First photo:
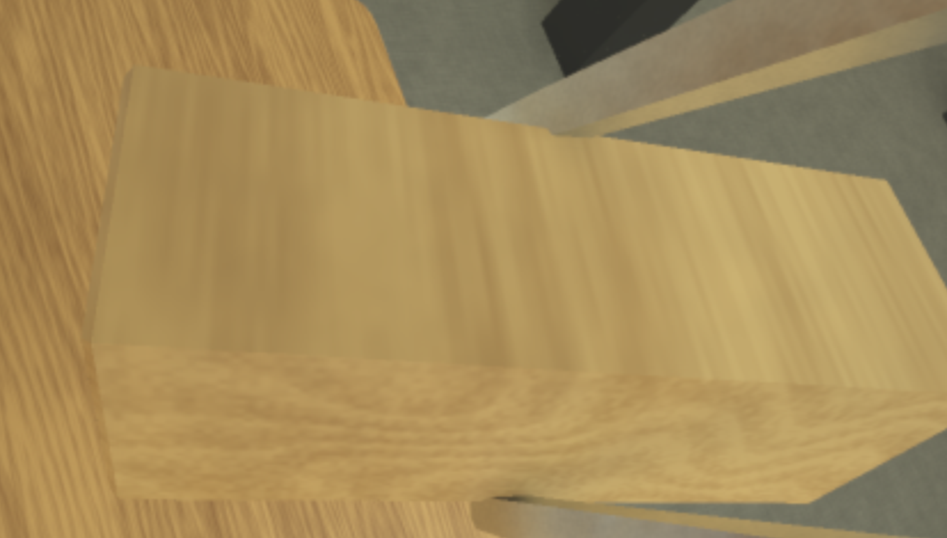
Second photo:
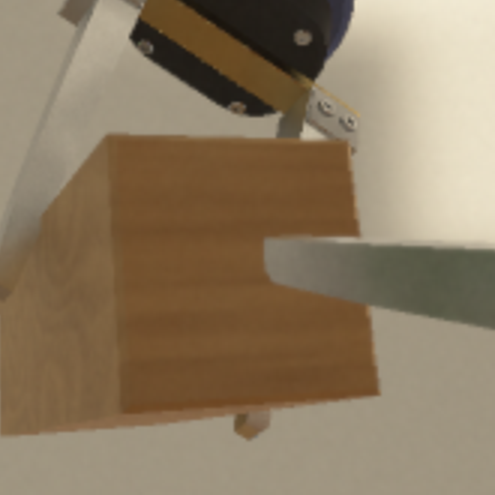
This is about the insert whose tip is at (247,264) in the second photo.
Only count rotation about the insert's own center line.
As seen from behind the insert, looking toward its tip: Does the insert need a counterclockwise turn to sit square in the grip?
yes
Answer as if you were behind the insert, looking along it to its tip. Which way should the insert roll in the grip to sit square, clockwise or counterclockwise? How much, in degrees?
counterclockwise, 30°
